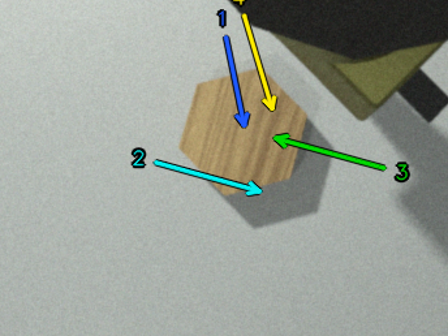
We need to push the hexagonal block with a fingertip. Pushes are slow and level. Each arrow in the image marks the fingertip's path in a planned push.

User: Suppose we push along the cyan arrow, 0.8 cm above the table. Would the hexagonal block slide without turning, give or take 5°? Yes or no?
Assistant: No
